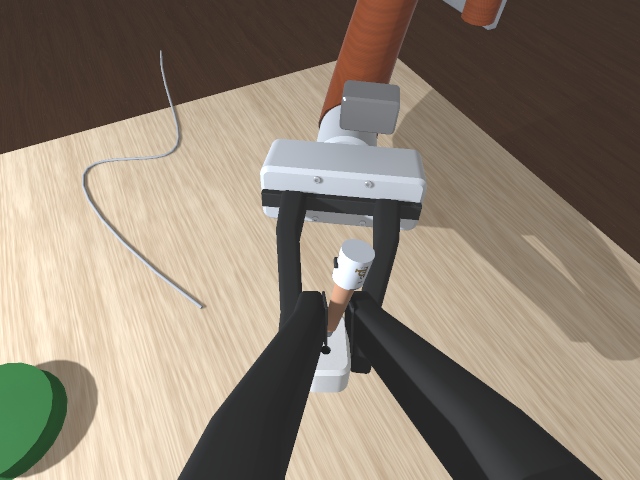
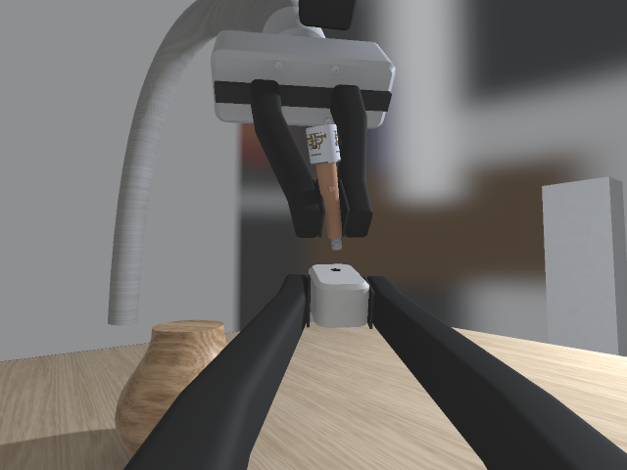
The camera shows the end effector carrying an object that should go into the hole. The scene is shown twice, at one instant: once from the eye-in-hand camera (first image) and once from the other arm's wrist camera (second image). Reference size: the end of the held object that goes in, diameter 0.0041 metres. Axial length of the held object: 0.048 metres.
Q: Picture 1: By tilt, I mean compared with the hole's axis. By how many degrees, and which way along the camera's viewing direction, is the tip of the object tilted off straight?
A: 2° toward the camera

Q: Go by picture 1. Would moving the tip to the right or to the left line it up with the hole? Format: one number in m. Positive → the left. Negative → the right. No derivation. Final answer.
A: 0.0000

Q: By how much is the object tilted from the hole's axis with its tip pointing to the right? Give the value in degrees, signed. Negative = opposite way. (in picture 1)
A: -10

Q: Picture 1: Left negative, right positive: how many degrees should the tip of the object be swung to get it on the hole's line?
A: 10°

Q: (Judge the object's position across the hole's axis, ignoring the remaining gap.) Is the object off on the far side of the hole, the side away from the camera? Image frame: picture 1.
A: Yes

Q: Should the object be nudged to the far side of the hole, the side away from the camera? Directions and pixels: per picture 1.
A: No
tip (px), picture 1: (327, 333)
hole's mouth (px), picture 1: (325, 350)
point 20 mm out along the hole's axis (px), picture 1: (328, 322)
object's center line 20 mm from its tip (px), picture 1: (338, 302)
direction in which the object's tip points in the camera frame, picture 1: [-0.20, 0.74, 0.64]
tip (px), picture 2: (337, 248)
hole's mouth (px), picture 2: (335, 269)
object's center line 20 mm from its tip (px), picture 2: (330, 199)
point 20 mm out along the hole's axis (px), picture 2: (337, 222)
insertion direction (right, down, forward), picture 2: [-0.03, 0.98, 0.18]
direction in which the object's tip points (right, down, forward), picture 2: [0.14, 0.97, 0.21]
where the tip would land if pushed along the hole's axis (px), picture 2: (336, 271)
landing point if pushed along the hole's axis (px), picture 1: (326, 345)
